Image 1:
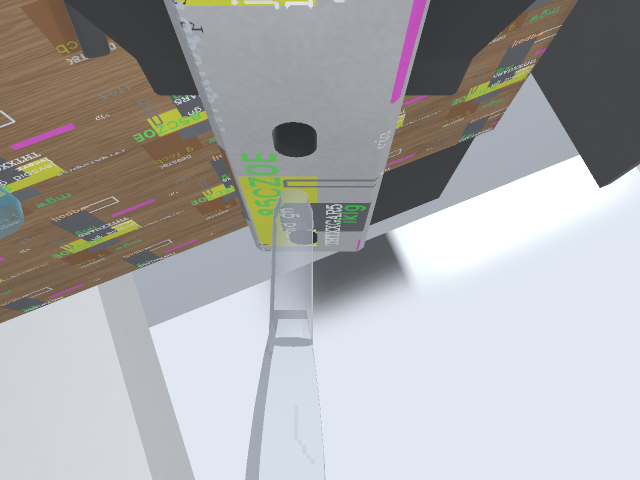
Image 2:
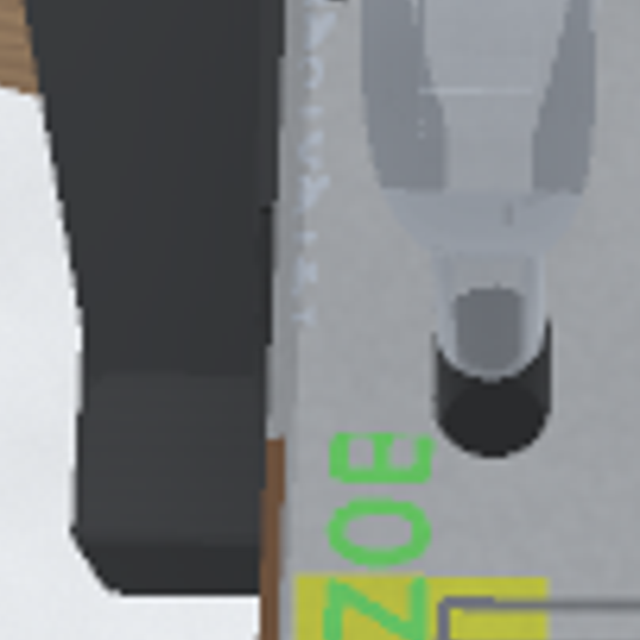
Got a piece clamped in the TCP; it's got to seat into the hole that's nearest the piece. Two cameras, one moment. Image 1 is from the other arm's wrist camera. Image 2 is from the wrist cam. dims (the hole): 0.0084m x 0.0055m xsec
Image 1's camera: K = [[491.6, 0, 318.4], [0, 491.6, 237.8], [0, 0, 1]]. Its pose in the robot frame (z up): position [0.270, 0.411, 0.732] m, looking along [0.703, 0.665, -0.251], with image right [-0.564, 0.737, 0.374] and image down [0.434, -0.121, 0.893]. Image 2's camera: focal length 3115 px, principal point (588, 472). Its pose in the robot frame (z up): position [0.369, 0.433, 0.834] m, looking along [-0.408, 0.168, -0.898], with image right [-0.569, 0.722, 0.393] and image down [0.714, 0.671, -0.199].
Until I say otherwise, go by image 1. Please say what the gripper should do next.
It's lined up and straight, so push it straight in.
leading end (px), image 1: (293, 197)
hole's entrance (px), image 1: (295, 140)
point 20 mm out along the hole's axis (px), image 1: (292, 297)
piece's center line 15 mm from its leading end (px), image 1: (291, 323)
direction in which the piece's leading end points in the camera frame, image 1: [0.00, -0.94, 0.33]
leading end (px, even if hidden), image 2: (491, 315)
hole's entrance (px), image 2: (492, 371)
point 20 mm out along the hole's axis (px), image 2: (489, 214)
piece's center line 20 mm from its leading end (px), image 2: (487, 139)
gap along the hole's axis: 7.8 mm
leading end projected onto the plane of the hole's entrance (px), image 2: (492, 371)
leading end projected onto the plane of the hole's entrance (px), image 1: (295, 140)
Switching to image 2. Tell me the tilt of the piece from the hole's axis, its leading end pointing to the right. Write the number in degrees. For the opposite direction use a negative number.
0
